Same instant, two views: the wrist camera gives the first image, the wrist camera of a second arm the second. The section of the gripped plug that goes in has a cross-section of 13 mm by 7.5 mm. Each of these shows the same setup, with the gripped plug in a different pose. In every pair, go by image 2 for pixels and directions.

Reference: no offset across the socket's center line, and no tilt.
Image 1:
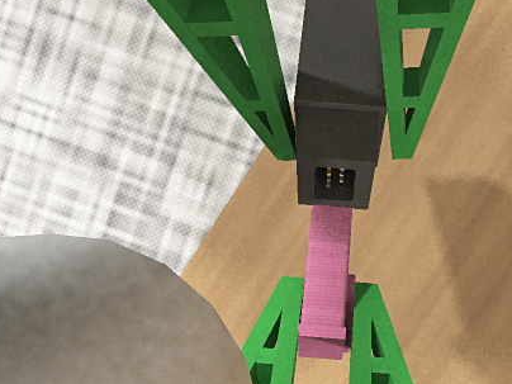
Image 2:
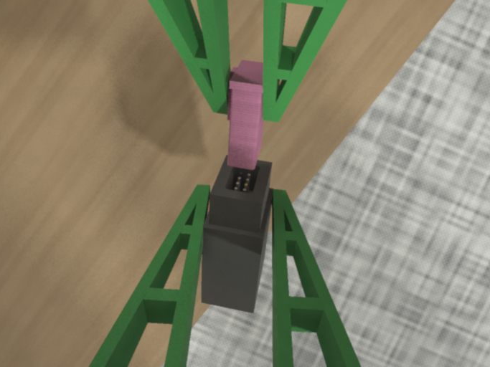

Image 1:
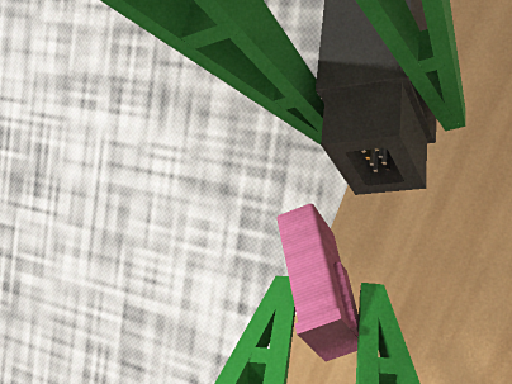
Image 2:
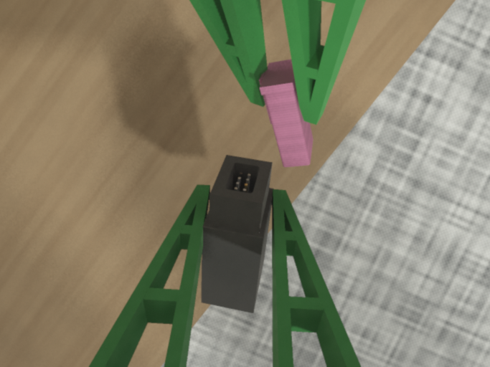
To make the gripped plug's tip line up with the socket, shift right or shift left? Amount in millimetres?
left, 14.9 mm
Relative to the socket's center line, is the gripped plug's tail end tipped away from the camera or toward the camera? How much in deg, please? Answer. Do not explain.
toward, 2°
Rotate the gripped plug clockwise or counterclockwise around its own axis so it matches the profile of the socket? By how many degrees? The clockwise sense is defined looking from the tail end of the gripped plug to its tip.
counterclockwise, 1°
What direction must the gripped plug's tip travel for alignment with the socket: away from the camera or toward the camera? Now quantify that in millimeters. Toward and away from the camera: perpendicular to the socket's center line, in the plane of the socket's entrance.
toward, 2.6 mm
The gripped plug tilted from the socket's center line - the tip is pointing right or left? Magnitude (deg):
right, 19°

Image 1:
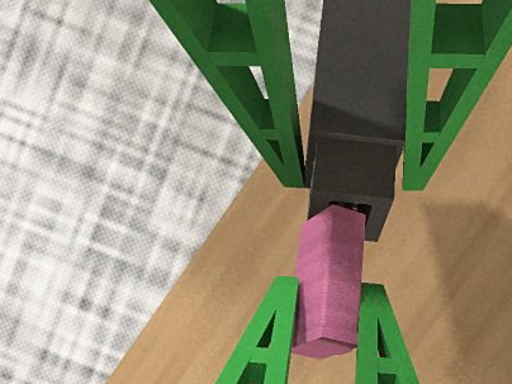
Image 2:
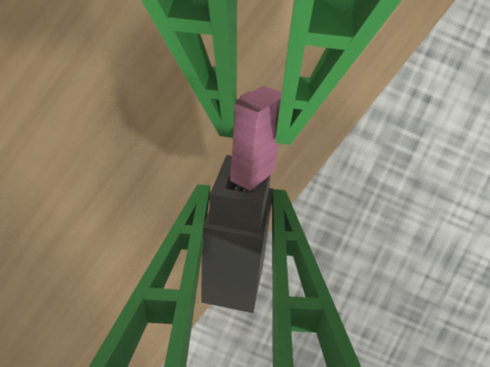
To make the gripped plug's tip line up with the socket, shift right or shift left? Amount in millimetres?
left, 2.8 mm
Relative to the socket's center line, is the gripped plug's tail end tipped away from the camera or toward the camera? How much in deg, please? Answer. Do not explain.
0°
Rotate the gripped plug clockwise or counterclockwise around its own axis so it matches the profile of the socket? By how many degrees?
counterclockwise, 25°
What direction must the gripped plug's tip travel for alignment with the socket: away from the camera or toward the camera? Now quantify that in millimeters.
toward, 0.7 mm
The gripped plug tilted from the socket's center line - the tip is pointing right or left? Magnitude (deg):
0°

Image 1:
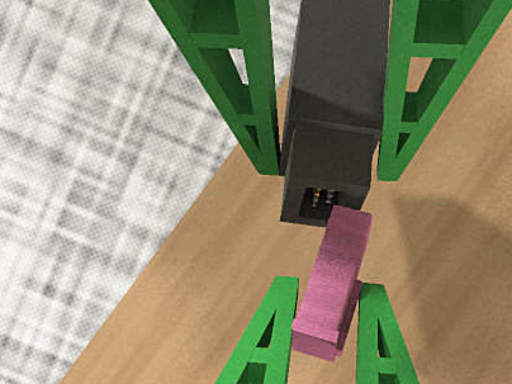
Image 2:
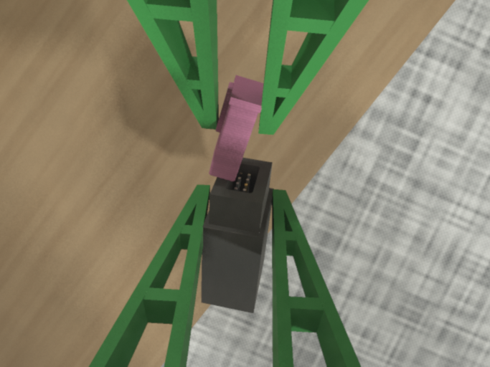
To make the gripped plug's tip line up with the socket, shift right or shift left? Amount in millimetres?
right, 5.8 mm
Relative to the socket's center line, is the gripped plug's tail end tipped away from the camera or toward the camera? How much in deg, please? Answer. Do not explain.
0°
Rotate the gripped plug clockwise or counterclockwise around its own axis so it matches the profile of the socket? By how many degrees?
clockwise, 7°
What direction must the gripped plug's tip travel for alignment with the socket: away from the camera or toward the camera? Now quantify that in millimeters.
toward, 1.5 mm
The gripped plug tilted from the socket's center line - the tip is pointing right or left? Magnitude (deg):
left, 12°
